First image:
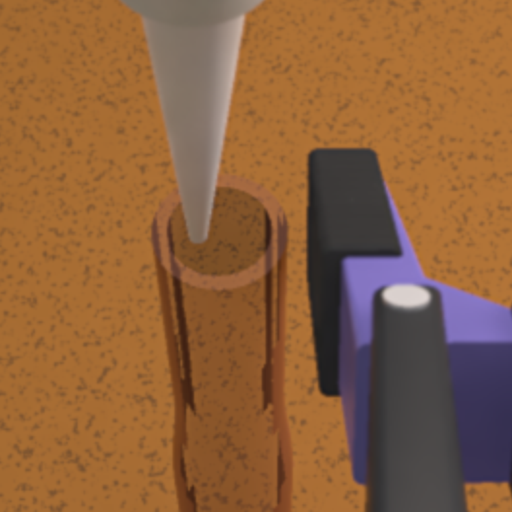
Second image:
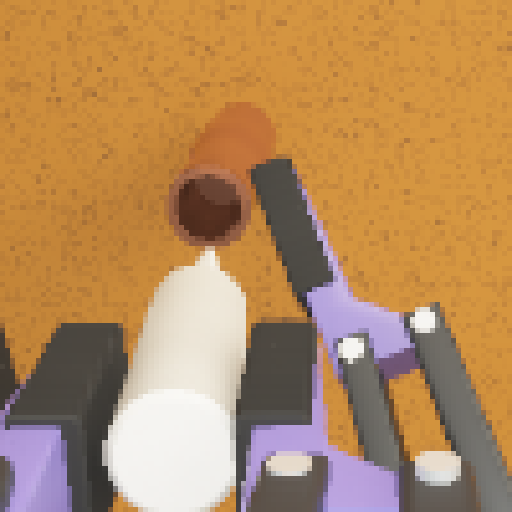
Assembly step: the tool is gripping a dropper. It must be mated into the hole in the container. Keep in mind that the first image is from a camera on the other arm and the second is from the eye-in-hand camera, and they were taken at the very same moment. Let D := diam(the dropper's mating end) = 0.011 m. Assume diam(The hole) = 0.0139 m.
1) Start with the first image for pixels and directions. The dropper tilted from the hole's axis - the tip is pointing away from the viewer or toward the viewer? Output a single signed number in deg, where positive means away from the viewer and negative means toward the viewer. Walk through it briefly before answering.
If it were straight, the dropper would be seen about 32° from end-on
It's seen about 31° from end-on
Its back end leans 32 - 31 = 1° toward the viewer, so its tip points away from the viewer
=> +1
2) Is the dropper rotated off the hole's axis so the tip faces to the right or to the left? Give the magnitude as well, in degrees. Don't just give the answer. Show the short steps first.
Tip at x=198, y=235
30 mm back along its center line: x=194, y=85
If it were straight, that would be at x=185, y=80
The difference has a component of 9.4 px to the right
At about 9.73 px/mm, that's 9.4 / 9.73 = 1.0 mm
Its back end leans asin(1.0 / 30) = 2° that way, so its tip points to the left
=> left, 2°
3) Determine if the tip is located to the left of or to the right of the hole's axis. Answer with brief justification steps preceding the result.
Tip at x=198, y=235, hole at x=219, y=230
Gap along the axis ≈ 10.7 mm
Pushed straight in, it lands at x=201, y=280
Its miss has a component of 21.3 px to the left
Scale that way ≈ 7.7 px/mm
Offset = 21.3 / 7.7 = 2.8 mm
=> left
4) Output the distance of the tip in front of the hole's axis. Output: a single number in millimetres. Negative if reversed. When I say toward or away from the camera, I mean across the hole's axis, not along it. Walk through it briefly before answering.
Tip at x=198, y=235, hole at x=219, y=230
Gap along the axis ≈ 10.7 mm
Pushed straight in, it lands at x=201, y=280
Its miss has a component of 48.6 px toward the viewer
Scale that way ≈ 6.58 px/mm
Offset = 48.6 / 6.58 = 7.4 mm
=> +7.4
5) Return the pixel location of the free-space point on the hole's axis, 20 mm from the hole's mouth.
x=214, y=140
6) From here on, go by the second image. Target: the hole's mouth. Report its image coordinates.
x=208, y=207
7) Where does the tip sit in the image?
x=209, y=253
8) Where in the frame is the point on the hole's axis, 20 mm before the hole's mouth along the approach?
x=201, y=223
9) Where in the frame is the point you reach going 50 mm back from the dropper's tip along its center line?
x=198, y=313
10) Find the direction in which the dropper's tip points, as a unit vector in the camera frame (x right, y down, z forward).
[-0.12, -0.28, 0.95]
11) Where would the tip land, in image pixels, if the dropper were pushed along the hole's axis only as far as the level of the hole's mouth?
x=212, y=244
